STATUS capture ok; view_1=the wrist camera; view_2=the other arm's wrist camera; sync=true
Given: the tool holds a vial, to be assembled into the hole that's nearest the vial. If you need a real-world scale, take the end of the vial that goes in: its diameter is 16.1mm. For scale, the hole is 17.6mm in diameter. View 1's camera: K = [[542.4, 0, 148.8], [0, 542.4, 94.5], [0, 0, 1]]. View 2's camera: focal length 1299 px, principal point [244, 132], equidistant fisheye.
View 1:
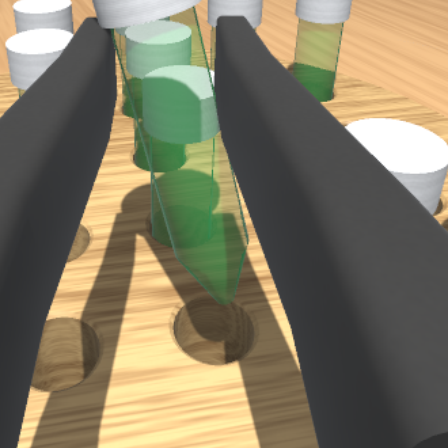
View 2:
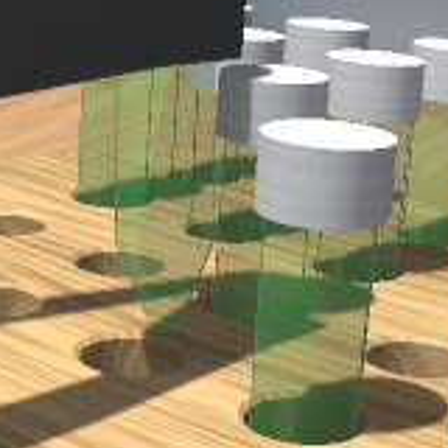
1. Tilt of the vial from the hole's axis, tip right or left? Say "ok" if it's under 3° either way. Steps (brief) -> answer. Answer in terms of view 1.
Tip at [225, 298]
50 mm back along its center line: [170, 89]
If it were straight, that would be at [238, 97]
The difference has a component of 69.2 px left
At about 5.44 px/mm, that's 69.2 / 5.44 = 12.7 mm
Its tail end leans asin(12.7 / 50) = 15° that way, so its tip points right
Answer: right

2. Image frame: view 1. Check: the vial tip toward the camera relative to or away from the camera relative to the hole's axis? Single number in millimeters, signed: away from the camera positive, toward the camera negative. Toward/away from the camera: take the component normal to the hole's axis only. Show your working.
View 1: tip at [225, 298], hole at [213, 325]
View 2: tip at [164, 331], hole at [133, 352]
Let g be the gap along the axis, d the offset away from view 1's camera, and s the offset to the right in view 1
s ≈ 2.2 mm
In view 1 it looks 5.8 mm out along the axis: 0.64 g + 0.77 d - 0.01 s = 5.8
In view 2 it looks 3.7 mm out along the axis: 0.93 g + 0.19 d - 0.33 s = 3.7
Solving: g = 3.9 mm, d = 4.3 mm
Answer: +4.3

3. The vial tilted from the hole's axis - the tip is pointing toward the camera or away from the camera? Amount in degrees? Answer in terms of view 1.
toward, 6°

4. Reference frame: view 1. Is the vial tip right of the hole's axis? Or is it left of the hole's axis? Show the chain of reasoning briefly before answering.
Tip at [225, 298], hole at [213, 325]
Gap along the axis ≈ 3.9 mm
Pushed straight in, it lands at [224, 310]
Its miss has a component of 9.9 px right
Scale that way ≈ 4.6 px/mm
Offset = 9.9 / 4.6 = 2.2 mm
Answer: right

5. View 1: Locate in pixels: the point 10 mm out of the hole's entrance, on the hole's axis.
[215, 292]

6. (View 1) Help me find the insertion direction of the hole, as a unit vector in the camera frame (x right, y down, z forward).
[0.02, 0.89, 0.46]

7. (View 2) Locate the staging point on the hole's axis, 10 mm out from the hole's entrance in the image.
[136, 295]

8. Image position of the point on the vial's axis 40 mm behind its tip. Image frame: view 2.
[166, 84]

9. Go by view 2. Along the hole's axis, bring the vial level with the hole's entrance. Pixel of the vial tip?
[162, 353]

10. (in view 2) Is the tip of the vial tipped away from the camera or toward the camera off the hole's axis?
toward

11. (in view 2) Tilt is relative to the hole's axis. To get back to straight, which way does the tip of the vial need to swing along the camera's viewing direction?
Away from the camera
